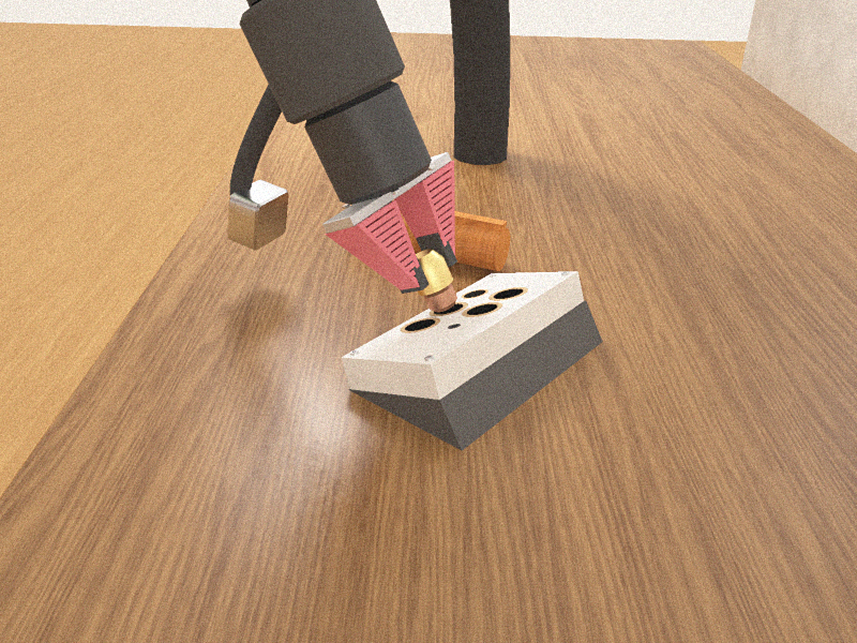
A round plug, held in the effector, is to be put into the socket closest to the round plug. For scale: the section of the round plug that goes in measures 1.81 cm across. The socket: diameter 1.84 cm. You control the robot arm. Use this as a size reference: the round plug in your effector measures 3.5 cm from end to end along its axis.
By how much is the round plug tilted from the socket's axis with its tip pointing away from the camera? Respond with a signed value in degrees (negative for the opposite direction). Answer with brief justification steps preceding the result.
If it were straight, the round plug would be seen about 74° from end-on
It's seen about 73° from end-on
Its tail end leans 74 - 73 = 1° towards the camera, so its tip points away from the camera
Answer: 1
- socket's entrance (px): (448, 309)
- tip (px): (445, 307)
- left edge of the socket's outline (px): (433, 312)
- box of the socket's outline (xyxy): [433, 303, 463, 314]
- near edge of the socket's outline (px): (449, 313)
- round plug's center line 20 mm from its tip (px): (431, 277)
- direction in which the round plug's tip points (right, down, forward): [0.41, 0.87, 0.29]
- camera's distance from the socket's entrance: 48.6 cm
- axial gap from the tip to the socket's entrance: 2.5 mm
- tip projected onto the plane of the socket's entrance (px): (446, 311)
